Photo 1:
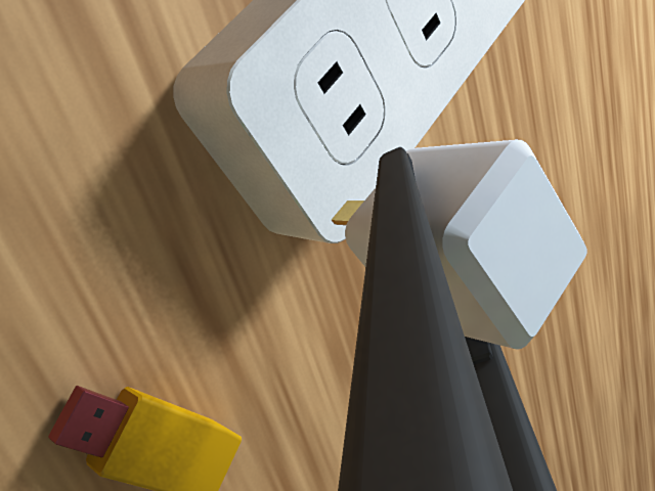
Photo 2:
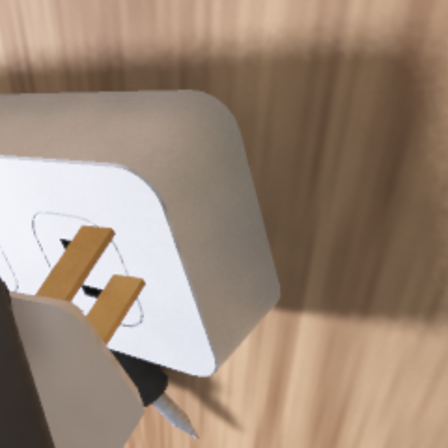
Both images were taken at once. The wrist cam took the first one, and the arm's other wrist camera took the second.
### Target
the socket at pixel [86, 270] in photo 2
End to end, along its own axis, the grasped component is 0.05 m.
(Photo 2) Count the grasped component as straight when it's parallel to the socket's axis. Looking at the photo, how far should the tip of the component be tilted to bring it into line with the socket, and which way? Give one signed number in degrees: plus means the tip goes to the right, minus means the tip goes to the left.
10°
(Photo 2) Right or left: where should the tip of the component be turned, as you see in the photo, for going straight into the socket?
right
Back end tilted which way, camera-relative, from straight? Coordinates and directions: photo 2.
Away from the camera.
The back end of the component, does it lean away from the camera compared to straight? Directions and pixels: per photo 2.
Yes
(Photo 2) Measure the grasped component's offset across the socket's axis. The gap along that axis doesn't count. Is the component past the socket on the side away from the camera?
No
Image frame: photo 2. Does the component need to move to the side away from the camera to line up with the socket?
Yes
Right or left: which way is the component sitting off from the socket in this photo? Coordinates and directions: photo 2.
right
